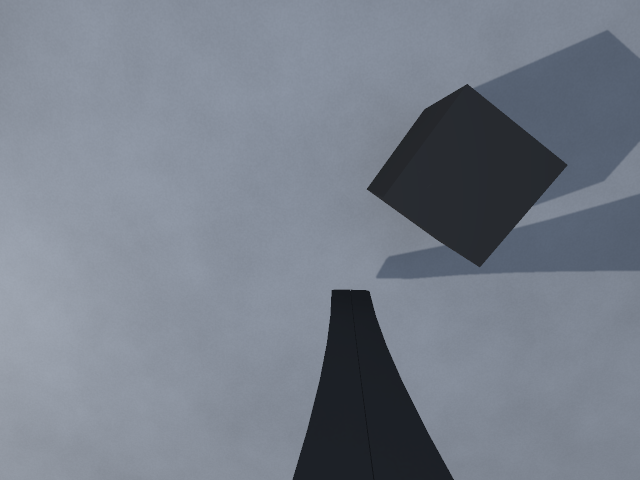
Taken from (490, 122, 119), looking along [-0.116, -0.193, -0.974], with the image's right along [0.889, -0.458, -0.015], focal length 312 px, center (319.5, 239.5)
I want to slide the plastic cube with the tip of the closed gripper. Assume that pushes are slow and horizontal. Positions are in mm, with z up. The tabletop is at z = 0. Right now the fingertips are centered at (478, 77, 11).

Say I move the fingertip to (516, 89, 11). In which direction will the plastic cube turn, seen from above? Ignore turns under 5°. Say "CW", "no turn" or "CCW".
CCW

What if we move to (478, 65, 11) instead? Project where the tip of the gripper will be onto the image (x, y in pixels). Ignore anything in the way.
(363, 322)
